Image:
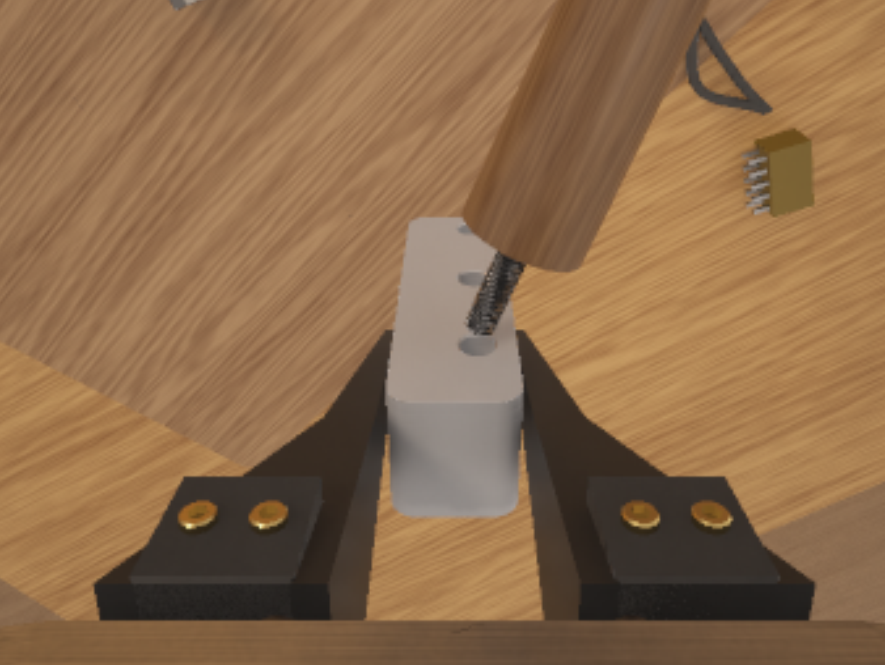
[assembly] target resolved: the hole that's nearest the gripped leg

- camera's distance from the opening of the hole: 13.9 cm
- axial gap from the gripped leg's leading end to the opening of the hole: 3 mm
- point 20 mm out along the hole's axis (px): [478, 248]
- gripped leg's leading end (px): [478, 328]
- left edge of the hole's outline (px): [459, 344]
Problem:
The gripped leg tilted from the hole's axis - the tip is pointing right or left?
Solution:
left
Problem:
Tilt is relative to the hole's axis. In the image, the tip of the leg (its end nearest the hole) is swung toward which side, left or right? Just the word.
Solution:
left
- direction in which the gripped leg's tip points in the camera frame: [-0.36, 0.85, 0.38]
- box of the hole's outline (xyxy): [459, 334, 495, 354]
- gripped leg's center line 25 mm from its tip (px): [532, 213]
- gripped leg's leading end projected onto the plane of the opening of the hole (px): [478, 344]
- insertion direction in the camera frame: [0.00, 0.92, 0.40]
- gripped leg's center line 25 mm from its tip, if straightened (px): [480, 203]
